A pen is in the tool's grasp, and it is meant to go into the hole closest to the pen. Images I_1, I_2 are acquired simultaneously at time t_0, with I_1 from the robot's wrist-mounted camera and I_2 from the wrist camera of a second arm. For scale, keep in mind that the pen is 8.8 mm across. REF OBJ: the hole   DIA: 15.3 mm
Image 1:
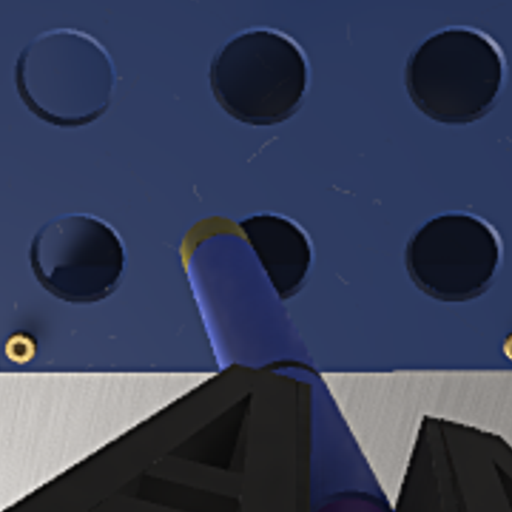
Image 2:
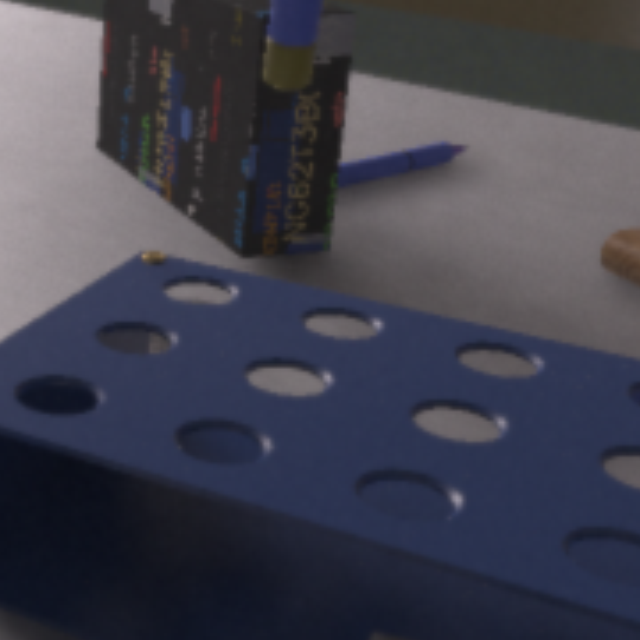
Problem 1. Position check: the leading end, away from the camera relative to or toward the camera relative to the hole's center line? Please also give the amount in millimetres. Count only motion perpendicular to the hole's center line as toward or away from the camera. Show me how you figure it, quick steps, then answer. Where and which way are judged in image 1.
Image 1: leading end at (214, 247), hole at (260, 76)
Image 2: leading end at (286, 82), hole at (287, 376)
Let g be the gap along the axis, d the offset away from image 1's camera, and s the offset to the right in image 1
s ≈ 0.2 mm
In image 1 it looks 22.9 mm out along the axis: 0.28 g + 0.96 d = 22.9
In image 2 it looks 54.2 mm out along the axis: 0.91 g + 0.23 d - 0.34 s = 54.2
Solving: g = 57.9 mm, d = 7.0 mm
So: away, 7.0 mm
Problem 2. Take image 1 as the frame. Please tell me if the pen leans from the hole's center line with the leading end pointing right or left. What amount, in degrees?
left, 11 deg
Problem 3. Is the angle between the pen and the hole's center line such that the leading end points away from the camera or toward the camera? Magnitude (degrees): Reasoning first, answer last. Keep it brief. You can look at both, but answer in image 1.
Leading end at (214, 247)
50 mm back along its center line: (278, 392)
If it were straight, that would be at (156, 454)
The difference has a component of 81.4 px toward the camera
At about 9.42 px/mm, that's 81.4 / 9.42 = 8.6 mm
Its back end leans asin(8.6 / 50) = 10° that way, so its leading end points away from the camera
So: away, 10 deg
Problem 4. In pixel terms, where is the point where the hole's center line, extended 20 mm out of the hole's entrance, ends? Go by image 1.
(250, 112)
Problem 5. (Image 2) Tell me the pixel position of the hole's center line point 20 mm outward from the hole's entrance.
(297, 281)
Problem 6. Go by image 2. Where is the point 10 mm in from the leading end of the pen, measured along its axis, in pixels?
(292, 33)
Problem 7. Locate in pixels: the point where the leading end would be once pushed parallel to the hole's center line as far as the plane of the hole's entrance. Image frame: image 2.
(258, 364)
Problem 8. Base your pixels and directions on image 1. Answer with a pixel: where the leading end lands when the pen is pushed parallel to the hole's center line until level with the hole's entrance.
(251, 114)
